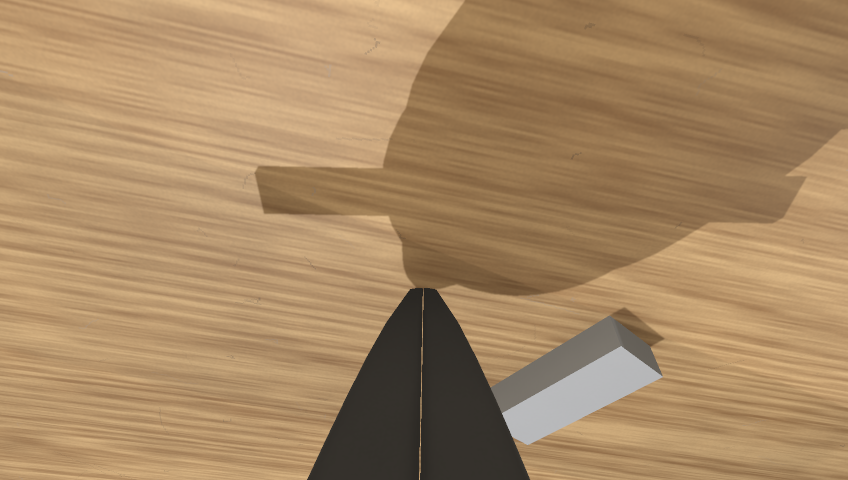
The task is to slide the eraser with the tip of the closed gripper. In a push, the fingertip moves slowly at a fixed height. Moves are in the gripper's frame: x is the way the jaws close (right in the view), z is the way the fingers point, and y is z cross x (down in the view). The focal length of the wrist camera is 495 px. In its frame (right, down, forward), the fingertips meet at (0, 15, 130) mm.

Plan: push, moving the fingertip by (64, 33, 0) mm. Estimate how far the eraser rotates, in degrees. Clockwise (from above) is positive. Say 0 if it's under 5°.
47

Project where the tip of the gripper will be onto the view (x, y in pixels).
(632, 376)

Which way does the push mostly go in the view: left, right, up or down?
right

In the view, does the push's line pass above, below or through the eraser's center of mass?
Above it
